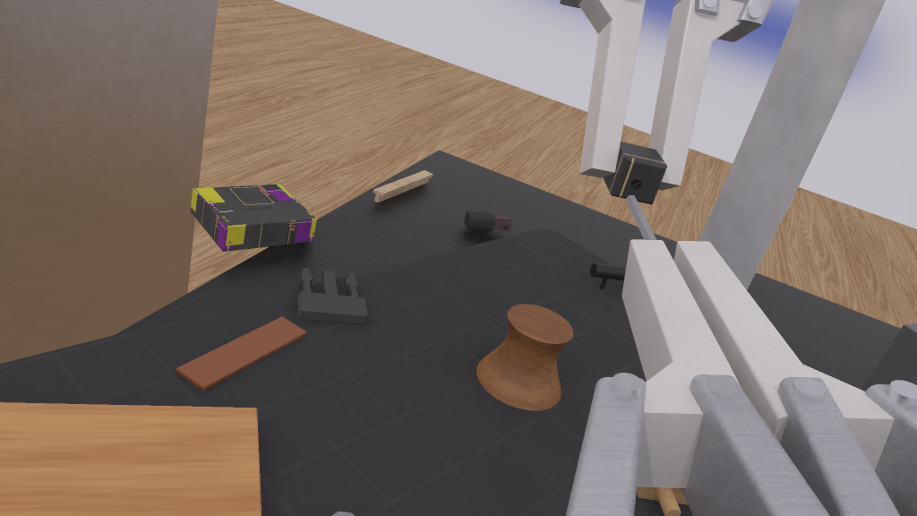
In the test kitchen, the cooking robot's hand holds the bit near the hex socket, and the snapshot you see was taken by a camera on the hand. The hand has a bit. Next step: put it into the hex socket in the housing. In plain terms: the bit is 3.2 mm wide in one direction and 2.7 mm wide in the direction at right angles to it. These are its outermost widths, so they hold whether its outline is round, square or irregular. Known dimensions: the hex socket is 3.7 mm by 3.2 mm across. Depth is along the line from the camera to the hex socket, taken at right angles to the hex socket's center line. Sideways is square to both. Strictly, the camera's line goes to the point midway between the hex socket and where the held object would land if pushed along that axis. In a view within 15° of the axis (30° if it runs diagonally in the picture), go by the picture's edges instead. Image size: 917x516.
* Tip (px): (630, 199)
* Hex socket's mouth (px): (636, 184)
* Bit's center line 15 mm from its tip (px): (640, 219)
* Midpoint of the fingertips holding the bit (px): (665, 270)
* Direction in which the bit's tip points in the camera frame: [0.03, -0.44, 0.90]
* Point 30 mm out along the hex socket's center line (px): (659, 226)
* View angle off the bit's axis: 24°
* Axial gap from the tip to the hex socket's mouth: 13.4 mm
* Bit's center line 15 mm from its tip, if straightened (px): (641, 221)
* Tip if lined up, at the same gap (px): (645, 201)
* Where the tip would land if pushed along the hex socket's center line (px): (622, 182)
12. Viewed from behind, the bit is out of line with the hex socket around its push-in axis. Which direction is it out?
Counterclockwise
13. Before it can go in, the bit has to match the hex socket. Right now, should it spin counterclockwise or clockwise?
clockwise
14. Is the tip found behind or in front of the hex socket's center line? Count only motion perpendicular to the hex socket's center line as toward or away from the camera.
In front
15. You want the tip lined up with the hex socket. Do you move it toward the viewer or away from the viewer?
Away
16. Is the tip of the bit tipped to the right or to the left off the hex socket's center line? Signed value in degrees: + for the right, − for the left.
0
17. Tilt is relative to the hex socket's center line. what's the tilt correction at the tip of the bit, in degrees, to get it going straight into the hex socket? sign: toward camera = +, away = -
+2°
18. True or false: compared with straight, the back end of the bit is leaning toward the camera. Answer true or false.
true
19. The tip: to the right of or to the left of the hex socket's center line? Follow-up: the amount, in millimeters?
3.3 mm left
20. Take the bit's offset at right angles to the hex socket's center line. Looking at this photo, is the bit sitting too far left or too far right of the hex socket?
It's sitting too far left.
